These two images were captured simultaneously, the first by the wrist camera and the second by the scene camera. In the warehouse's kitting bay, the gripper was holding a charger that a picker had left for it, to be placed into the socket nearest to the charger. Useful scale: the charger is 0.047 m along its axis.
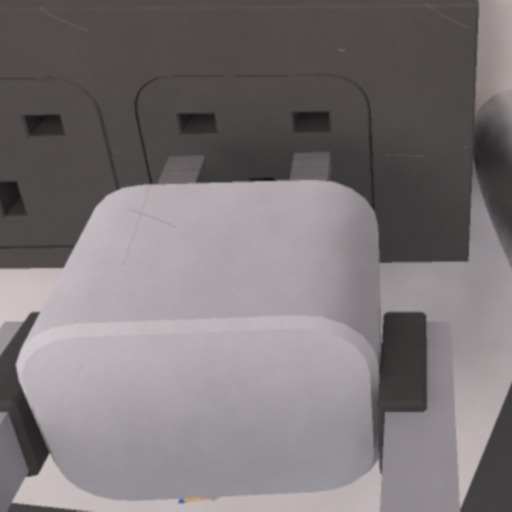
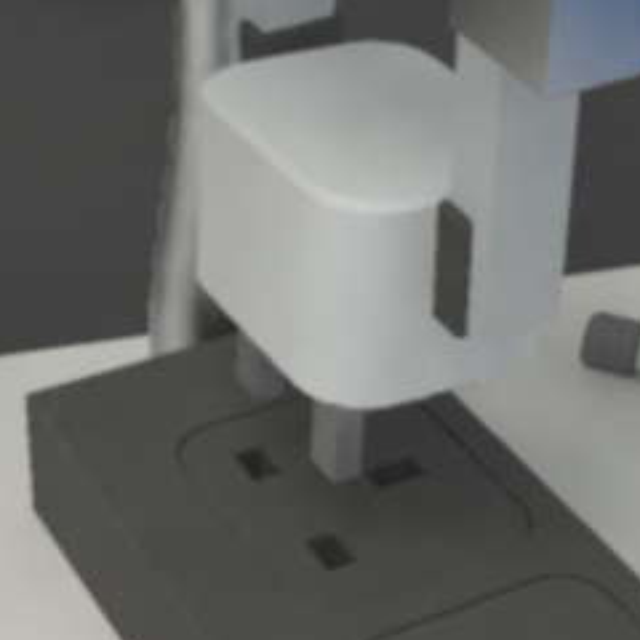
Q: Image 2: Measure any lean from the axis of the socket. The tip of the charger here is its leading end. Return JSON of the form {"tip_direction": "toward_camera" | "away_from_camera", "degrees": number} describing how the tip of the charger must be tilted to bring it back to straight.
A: {"tip_direction": "away_from_camera", "degrees": 3}
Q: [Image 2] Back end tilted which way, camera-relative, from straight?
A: Away from the camera.
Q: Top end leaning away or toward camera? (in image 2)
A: away
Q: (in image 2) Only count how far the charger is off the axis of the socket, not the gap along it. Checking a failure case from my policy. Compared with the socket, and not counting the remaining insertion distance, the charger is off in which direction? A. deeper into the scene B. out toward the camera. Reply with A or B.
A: A
